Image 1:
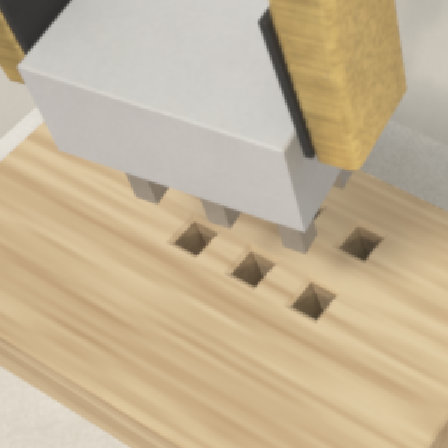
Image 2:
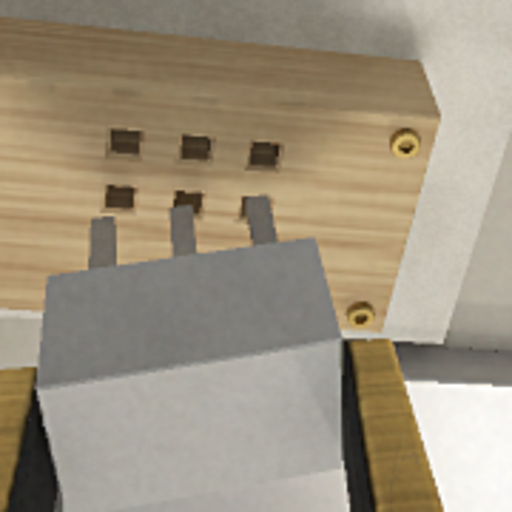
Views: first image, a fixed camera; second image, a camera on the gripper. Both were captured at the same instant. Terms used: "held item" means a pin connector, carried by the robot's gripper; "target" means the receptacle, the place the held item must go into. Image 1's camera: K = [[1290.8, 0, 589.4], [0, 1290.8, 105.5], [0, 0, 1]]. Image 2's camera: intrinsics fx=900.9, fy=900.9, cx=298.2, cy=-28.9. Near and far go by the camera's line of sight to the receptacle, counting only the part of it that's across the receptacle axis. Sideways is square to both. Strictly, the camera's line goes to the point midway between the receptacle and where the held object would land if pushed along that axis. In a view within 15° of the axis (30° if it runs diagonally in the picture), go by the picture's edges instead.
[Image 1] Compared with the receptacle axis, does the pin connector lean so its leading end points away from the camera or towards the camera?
Away
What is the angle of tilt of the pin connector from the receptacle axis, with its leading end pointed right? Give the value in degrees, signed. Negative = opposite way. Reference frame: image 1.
-3
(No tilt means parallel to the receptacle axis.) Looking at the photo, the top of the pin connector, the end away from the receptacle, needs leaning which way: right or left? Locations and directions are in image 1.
left
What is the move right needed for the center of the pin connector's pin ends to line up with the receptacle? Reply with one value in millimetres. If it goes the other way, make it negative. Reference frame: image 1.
1.1
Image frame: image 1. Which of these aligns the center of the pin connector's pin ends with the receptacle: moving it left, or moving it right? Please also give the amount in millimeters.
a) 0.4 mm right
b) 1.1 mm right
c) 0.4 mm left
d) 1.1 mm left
b
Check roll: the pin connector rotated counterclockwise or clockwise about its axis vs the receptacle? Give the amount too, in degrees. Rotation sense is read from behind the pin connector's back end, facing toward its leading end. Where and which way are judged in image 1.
11 deg counterclockwise
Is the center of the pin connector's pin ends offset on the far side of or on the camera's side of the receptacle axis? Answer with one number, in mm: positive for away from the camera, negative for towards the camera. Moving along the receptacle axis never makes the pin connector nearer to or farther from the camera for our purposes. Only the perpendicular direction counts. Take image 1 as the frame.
-0.2
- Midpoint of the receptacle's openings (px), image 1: [276, 238]
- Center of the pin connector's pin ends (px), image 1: [246, 183]
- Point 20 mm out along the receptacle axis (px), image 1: [244, 160]
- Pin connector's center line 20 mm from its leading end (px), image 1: [220, 101]
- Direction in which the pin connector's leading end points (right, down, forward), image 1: [-0.03, 0.61, 0.79]
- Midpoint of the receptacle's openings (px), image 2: [191, 178]
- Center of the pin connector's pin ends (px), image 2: [184, 243]
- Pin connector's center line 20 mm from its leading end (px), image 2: [193, 344]
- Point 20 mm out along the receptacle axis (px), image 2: [187, 261]
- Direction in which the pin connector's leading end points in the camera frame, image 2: [-0.17, -0.44, 0.88]
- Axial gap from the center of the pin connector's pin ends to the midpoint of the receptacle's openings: 15.2 mm
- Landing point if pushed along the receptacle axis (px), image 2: [188, 182]
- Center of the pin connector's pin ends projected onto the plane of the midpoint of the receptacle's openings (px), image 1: [270, 241]
